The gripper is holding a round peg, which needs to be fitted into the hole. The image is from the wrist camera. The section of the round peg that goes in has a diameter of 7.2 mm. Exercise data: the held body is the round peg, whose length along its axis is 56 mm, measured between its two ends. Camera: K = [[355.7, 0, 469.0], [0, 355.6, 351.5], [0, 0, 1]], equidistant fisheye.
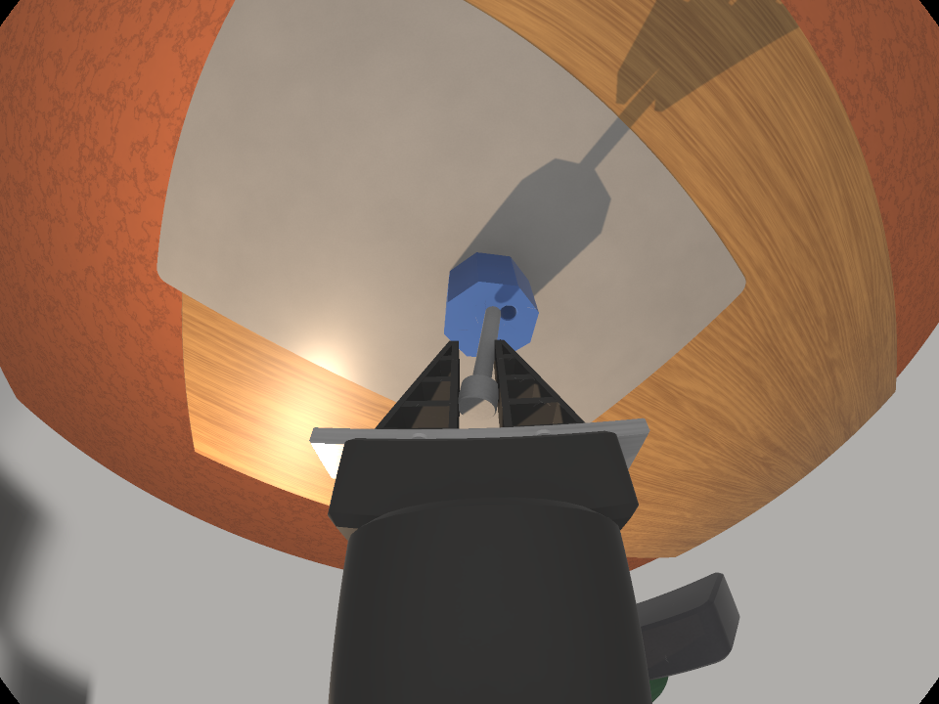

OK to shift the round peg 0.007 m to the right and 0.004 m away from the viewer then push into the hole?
Not yet. Swing the round peg's rear end 10 deg to the right and 2 deg toward the viewer, pivoting on its tip. Then make that move, and slide it straight in.
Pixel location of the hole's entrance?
x=508, y=312
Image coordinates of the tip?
x=493, y=312
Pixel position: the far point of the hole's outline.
x=509, y=319
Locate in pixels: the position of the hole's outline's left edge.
x=500, y=314
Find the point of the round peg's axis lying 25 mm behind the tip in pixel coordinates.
x=486, y=349
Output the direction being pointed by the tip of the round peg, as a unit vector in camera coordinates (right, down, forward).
[0.15, -0.68, 0.72]
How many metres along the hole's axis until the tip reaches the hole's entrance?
0.004 m
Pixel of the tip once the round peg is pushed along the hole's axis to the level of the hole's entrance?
x=492, y=307
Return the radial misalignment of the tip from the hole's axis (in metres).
0.008
